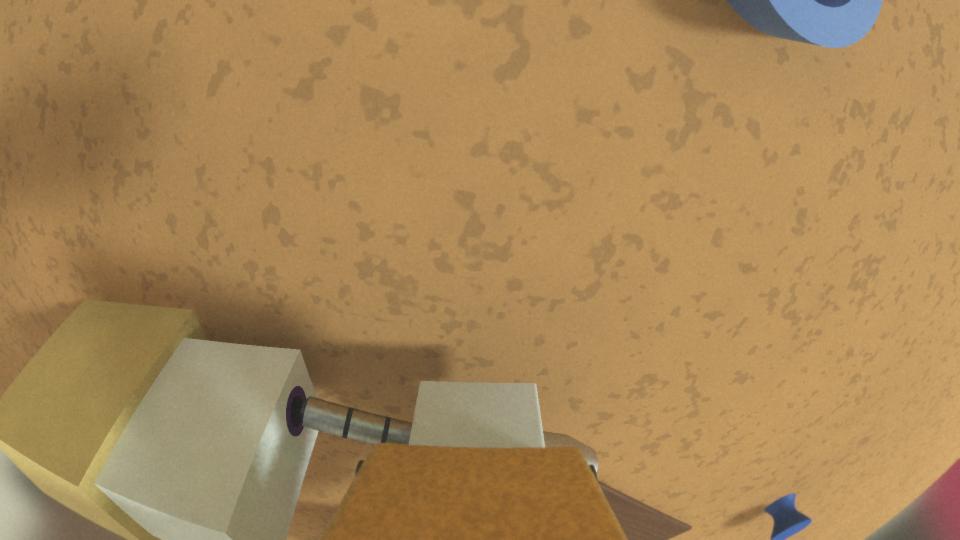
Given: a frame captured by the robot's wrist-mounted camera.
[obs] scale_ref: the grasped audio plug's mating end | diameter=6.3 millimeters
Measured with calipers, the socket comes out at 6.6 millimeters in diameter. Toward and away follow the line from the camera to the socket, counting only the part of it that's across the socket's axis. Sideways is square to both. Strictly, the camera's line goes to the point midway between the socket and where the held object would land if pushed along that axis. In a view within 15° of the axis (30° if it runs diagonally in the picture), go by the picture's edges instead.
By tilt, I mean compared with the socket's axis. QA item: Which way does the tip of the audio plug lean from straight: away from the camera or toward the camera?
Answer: The tip leans 15° toward the camera.

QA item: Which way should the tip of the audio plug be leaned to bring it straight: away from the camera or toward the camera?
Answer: The tip should be leaned 15° away from the camera.

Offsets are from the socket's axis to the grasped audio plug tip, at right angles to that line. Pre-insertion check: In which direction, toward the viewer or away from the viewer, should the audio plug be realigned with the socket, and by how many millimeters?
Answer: Away from the viewer, 2.0 mm

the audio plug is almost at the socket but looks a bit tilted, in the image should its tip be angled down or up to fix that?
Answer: its tip should be angled down.

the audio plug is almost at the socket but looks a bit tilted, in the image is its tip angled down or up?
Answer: its tip is angled up.

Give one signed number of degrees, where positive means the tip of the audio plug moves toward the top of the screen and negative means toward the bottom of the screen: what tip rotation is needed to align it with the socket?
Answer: -10
